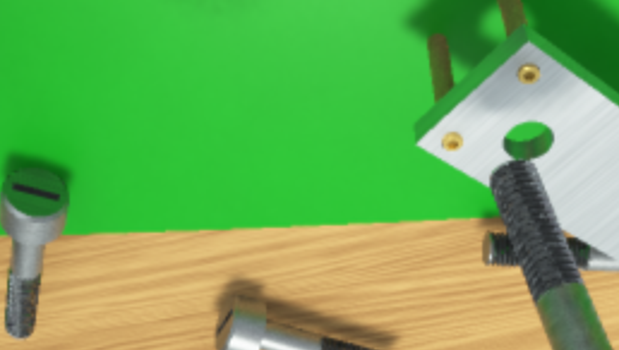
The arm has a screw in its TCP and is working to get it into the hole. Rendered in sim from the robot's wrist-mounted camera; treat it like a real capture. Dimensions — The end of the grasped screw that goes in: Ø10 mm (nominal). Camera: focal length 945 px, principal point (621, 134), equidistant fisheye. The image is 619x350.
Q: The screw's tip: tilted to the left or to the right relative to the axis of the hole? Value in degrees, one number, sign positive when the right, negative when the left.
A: -7

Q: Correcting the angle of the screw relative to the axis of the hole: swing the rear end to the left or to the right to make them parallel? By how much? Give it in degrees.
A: left, 7°

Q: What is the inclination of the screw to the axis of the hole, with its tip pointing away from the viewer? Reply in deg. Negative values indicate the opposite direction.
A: -7

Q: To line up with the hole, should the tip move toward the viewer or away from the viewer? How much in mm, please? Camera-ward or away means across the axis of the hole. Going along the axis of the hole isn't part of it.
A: away, 10.6 mm

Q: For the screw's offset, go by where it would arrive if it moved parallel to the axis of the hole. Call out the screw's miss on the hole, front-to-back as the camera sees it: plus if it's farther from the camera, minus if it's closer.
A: -10.6 mm
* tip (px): (512, 174)
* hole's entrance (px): (528, 141)
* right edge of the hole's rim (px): (554, 135)
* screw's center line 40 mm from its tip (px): (581, 347)
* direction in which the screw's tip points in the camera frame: [-0.36, -0.71, 0.61]
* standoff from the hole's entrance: 19.4 mm
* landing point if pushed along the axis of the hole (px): (497, 110)
